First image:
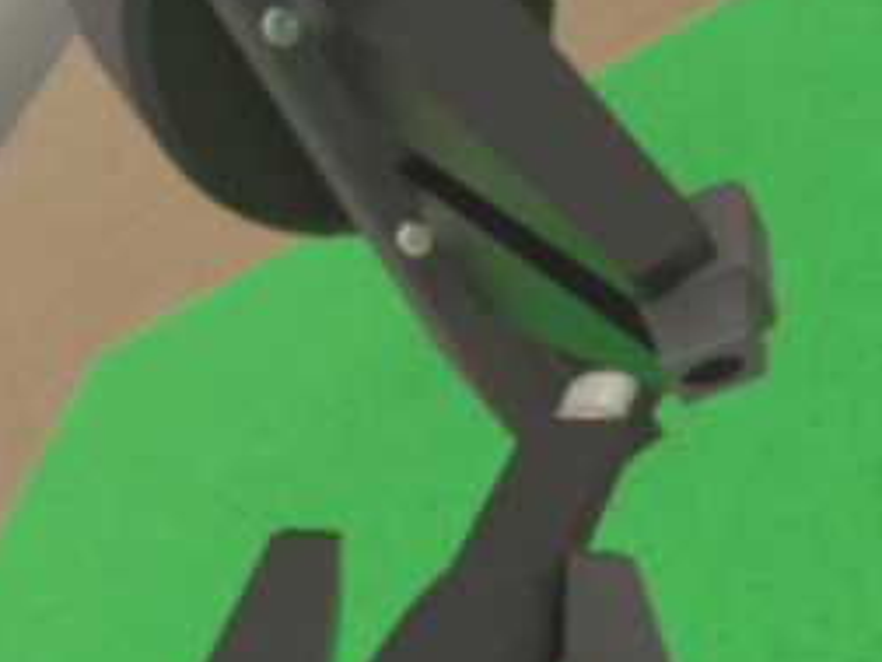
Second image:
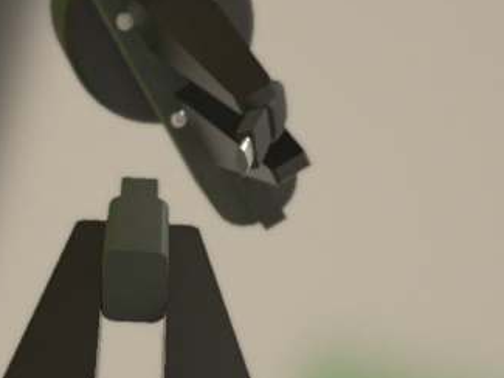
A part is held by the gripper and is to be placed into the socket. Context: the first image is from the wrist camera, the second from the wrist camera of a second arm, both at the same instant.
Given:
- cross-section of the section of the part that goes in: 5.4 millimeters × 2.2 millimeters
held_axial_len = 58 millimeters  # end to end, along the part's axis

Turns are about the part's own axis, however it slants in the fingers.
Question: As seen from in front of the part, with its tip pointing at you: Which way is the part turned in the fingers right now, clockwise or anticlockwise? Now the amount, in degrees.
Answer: clockwise, 14°
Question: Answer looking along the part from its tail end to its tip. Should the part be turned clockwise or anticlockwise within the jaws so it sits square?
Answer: clockwise
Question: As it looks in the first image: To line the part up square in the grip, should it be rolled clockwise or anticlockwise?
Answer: clockwise
